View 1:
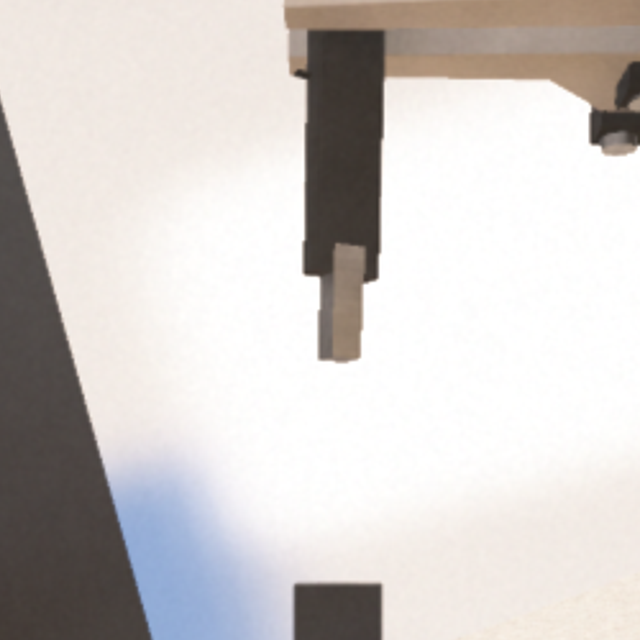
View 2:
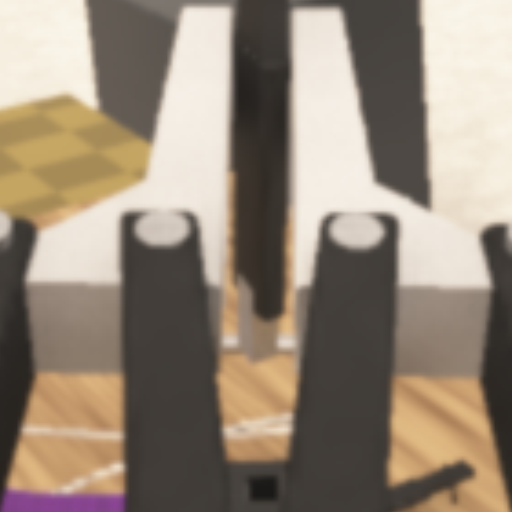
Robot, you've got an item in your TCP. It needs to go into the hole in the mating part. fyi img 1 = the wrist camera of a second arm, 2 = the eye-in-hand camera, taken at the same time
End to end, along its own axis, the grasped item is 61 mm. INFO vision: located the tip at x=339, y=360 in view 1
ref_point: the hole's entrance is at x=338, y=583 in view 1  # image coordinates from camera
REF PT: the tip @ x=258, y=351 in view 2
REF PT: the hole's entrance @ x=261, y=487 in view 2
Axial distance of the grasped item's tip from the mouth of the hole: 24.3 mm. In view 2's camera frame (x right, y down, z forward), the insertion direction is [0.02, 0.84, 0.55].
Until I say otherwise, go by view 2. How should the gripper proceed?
Turn the item 28° clockwise, as seen from its rear end. Then guide it straight in.
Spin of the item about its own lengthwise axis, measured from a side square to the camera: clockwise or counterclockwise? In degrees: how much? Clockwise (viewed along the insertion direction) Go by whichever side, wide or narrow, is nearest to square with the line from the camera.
Unclear from this view: probably between 3° counterclockwise and 43° counterclockwise. A closer look or another angle would help.
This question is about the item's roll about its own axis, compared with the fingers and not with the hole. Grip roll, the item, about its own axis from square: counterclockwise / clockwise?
Counterclockwise
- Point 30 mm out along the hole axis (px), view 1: x=338, y=307
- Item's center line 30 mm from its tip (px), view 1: x=345, y=83
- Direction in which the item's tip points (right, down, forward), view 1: [-0.02, 1.00, 0.01]
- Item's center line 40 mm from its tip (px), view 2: x=261, y=80
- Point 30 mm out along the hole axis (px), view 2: x=256, y=315
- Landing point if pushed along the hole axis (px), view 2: x=262, y=488
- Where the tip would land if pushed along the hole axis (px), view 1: x=339, y=583
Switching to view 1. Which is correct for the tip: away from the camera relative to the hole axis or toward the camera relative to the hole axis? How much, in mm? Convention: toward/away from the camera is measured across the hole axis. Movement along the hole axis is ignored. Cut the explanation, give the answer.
0 mm
